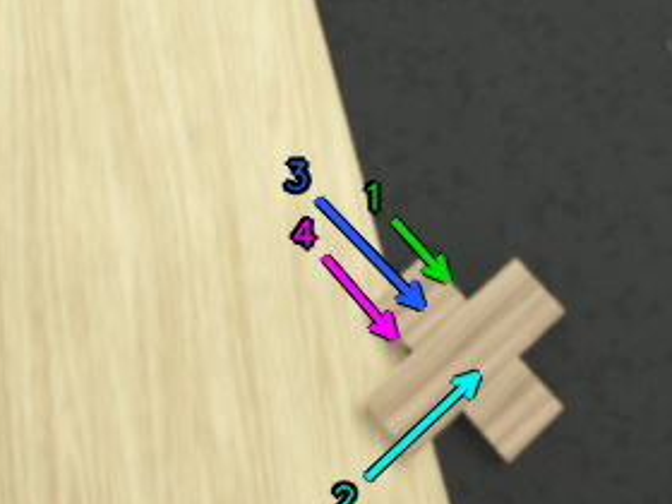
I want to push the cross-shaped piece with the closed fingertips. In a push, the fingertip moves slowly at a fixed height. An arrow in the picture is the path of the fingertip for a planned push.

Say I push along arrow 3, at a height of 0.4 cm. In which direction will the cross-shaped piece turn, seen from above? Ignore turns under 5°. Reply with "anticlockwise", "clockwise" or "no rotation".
no rotation
